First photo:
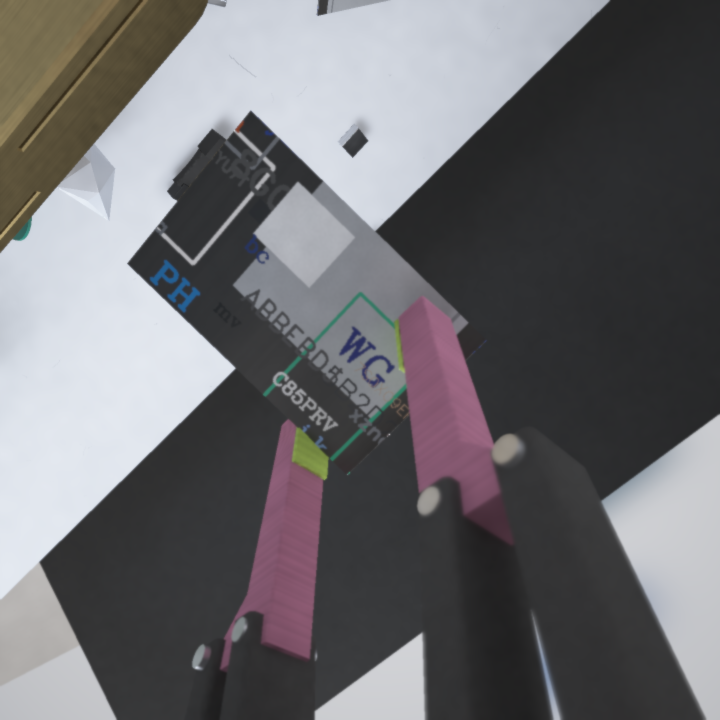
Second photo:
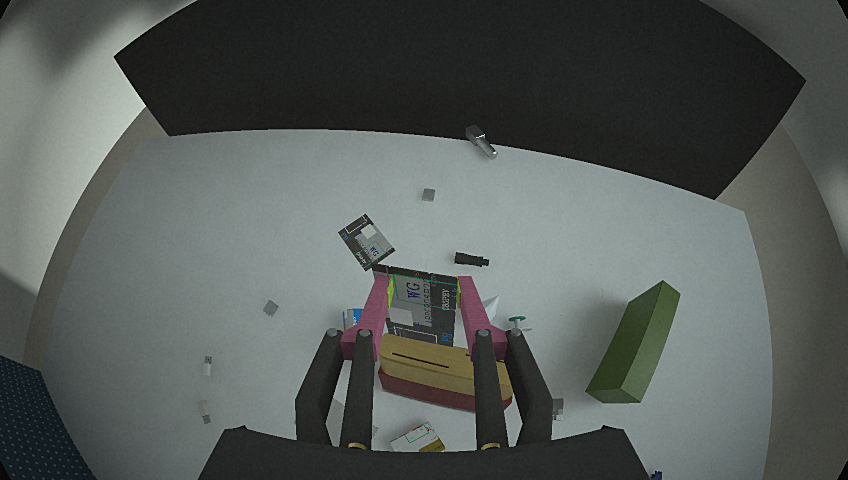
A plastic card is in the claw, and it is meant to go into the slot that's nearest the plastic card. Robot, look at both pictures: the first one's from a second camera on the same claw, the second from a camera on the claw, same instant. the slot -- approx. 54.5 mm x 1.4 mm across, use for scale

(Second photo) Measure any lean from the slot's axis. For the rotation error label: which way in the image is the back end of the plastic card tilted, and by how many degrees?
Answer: Left, 3°
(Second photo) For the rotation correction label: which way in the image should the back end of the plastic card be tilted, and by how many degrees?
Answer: Right, 3°
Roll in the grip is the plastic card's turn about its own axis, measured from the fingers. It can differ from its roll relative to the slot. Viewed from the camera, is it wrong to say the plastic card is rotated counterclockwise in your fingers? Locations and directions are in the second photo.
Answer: Yes
